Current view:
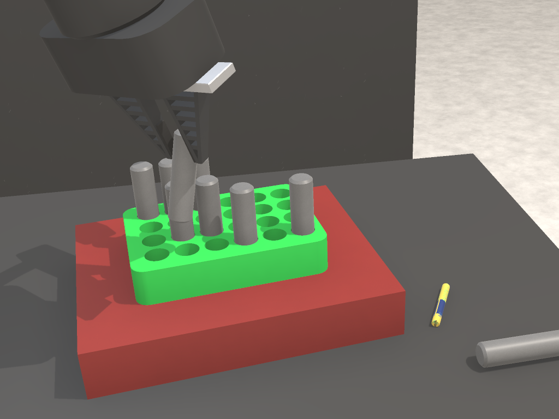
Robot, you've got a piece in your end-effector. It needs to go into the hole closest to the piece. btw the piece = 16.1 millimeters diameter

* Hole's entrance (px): [187, 249]
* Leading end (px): [180, 219]
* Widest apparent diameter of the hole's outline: 25 px
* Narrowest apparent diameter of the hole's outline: 12 px
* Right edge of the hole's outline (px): [199, 247]
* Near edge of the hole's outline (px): [187, 255]
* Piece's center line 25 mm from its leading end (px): [182, 183]
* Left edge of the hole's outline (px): [174, 251]
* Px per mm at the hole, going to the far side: 0.7
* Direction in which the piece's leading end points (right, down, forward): [-0.12, 0.93, 0.36]
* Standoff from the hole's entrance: 23.7 mm
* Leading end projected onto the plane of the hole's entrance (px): [184, 250]
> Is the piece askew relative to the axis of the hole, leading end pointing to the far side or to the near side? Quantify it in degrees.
4.2° to the near side
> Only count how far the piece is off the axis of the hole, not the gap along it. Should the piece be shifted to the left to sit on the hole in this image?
No
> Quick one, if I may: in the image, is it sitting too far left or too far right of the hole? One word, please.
left
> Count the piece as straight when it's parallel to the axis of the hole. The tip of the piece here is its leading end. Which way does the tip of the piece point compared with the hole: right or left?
Left
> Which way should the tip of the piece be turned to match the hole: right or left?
Right
